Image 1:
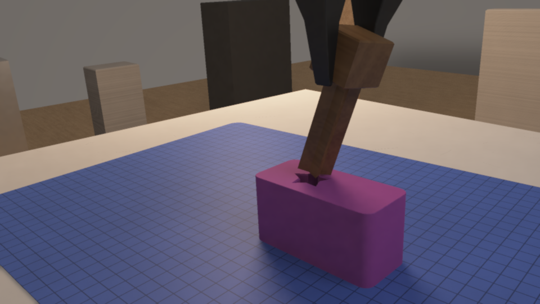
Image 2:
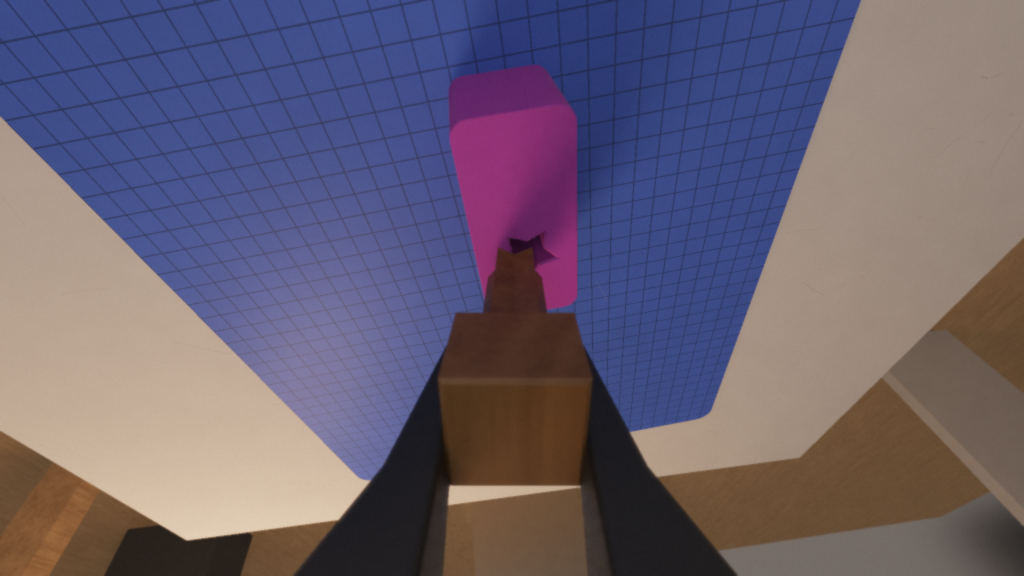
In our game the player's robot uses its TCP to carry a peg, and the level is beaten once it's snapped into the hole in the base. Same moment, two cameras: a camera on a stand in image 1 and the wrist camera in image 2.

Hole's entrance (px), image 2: (528,255)
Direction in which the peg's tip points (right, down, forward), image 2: [0.01, -0.43, 0.90]
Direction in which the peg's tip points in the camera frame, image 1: [-0.24, 0.86, 0.46]
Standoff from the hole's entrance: 4.1 mm
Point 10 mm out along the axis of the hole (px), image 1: (310,164)
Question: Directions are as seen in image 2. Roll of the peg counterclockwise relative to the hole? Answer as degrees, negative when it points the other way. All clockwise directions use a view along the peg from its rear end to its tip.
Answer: -7
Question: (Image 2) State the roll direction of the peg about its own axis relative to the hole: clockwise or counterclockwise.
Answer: Clockwise
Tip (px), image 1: (313,168)
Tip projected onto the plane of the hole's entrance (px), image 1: (313,174)
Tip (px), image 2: (514,269)
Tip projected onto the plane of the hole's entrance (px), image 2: (513,263)
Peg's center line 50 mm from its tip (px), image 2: (515,327)
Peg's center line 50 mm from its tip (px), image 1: (334,104)
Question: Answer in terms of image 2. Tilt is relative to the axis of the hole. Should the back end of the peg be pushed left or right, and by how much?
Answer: Right, 4°
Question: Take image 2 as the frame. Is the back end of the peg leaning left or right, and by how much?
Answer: Left, 4°
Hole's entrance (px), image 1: (310,178)
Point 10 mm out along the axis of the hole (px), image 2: (532,269)
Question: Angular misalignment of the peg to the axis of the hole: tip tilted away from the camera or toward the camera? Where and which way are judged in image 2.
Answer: Away
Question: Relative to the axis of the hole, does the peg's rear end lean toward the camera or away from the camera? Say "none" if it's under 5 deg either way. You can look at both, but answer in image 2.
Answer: Toward
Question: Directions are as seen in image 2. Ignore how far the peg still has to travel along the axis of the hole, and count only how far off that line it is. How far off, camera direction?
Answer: 2.4 mm too far from the camera.
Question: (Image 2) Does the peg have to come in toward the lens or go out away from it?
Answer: in
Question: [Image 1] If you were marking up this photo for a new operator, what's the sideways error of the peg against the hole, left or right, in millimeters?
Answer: Right, 2.3 mm
